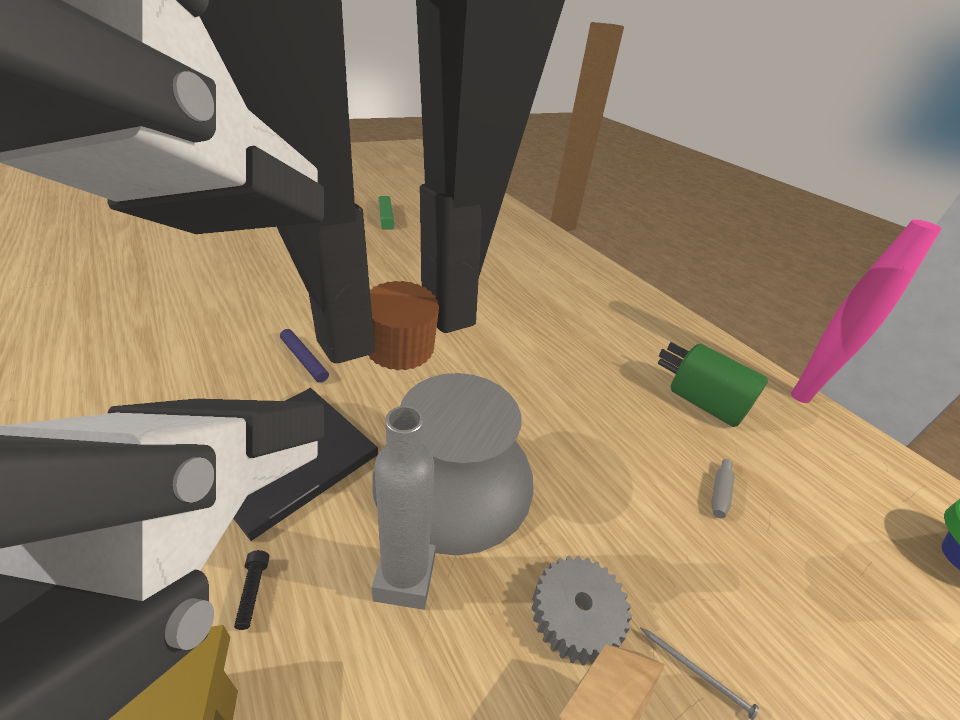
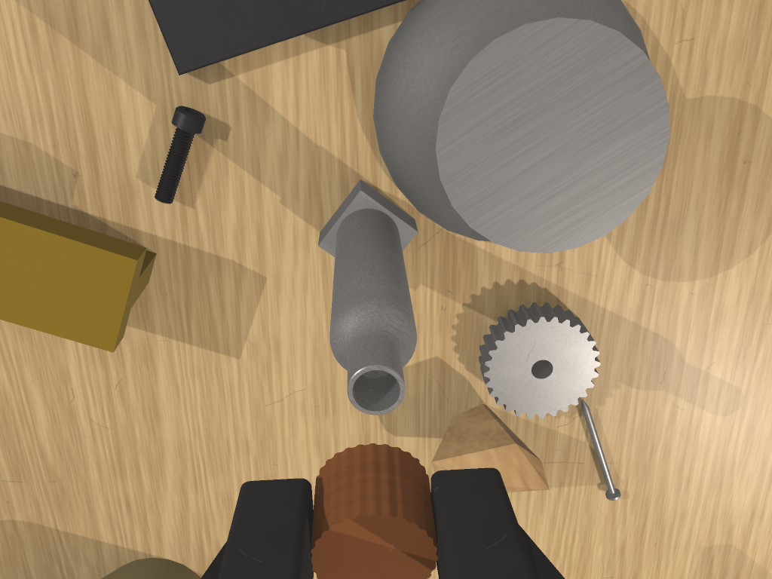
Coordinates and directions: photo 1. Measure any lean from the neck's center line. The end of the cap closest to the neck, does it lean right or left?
It leans left.
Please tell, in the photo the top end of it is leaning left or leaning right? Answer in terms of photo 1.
right
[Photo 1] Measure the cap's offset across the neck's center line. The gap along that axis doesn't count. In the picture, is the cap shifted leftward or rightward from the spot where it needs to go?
It's shifted leftward.
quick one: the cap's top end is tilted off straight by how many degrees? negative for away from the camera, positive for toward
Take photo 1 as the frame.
+6°
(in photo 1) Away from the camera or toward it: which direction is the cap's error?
Toward the camera.
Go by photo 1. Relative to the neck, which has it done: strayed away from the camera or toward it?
toward
